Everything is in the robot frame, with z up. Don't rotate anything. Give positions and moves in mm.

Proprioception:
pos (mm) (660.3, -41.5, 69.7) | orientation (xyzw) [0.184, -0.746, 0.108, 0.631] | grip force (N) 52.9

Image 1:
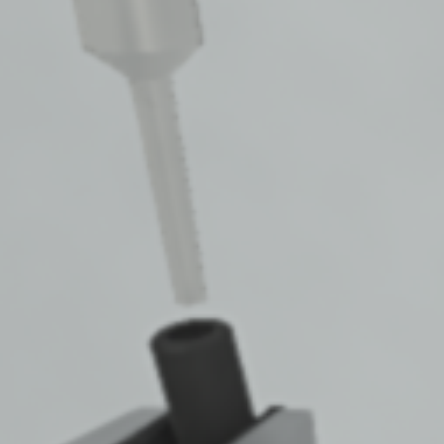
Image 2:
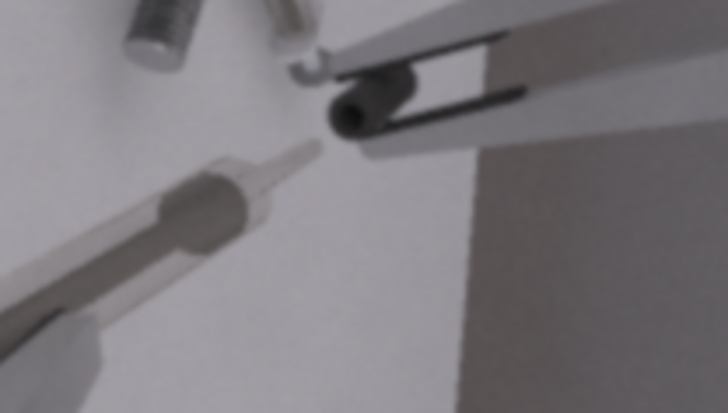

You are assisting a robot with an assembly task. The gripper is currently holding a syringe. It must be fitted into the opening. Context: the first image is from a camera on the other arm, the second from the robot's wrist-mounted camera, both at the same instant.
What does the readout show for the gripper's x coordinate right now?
660.3
